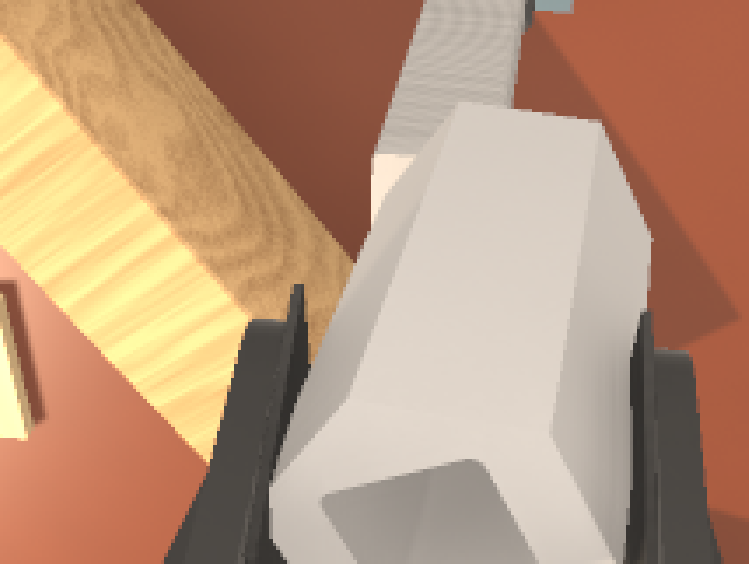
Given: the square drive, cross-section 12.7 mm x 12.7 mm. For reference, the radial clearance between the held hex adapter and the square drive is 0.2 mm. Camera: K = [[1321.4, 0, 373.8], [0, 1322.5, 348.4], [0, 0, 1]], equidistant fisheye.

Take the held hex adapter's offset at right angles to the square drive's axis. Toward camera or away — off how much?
2.8 mm toward the camera.
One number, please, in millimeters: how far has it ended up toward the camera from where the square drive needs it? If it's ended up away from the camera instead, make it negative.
+2.8 mm
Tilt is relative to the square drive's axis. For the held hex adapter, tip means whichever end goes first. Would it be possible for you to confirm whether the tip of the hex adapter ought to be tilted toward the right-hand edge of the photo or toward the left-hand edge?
It ought to be tilted toward the left-hand edge.
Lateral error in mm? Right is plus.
8.7 mm
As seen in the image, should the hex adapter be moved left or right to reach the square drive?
Left
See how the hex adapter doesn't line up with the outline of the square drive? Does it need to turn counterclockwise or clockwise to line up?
clockwise
